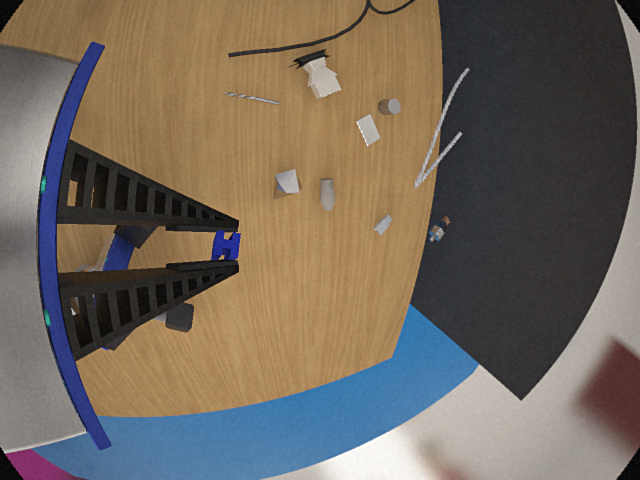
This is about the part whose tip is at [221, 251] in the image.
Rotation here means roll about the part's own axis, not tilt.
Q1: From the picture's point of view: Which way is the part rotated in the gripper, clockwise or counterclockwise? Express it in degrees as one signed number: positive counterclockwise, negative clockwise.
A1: -9
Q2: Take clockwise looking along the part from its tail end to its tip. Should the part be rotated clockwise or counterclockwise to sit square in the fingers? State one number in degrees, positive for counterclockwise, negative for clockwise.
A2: +9
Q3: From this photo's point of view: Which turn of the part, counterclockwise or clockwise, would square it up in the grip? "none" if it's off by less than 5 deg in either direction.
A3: Counterclockwise
